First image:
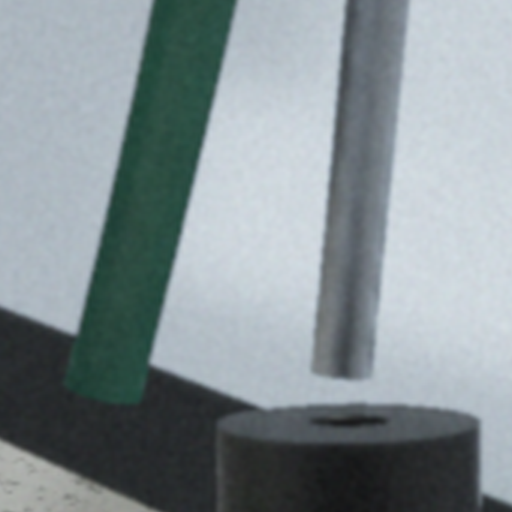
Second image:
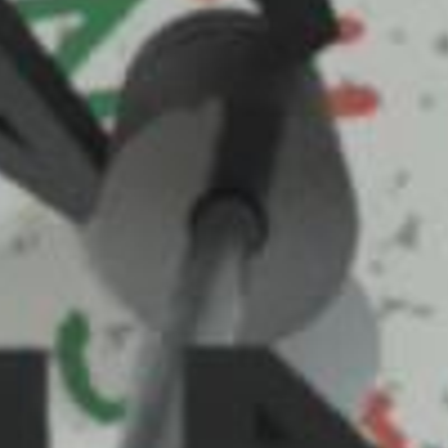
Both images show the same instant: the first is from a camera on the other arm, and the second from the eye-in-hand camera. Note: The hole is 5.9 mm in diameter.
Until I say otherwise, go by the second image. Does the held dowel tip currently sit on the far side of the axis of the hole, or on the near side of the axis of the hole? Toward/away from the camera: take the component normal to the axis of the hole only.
Near side

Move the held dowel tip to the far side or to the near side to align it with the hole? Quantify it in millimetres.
1.0 mm to the far side

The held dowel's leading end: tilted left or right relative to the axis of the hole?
Right

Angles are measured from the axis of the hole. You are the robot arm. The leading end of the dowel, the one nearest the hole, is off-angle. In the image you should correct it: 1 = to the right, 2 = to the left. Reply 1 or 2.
2

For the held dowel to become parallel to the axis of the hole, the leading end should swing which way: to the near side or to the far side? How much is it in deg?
1 degree to the far side
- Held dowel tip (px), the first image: [341, 374]
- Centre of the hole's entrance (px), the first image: [349, 420]
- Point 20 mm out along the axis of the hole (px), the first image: [347, 156]
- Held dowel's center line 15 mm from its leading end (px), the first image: [360, 174]
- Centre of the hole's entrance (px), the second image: [227, 226]
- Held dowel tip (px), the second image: [228, 229]
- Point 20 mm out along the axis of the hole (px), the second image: [232, 331]
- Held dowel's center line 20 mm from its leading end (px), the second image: [193, 343]
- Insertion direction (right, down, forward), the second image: [0.01, -0.14, 0.99]
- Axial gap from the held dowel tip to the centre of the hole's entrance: 3.7 mm
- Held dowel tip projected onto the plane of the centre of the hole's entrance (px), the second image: [227, 213]
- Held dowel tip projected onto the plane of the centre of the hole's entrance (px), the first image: [341, 422]

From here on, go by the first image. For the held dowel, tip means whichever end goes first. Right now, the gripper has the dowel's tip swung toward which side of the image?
Left

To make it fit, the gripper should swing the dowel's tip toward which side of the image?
Right
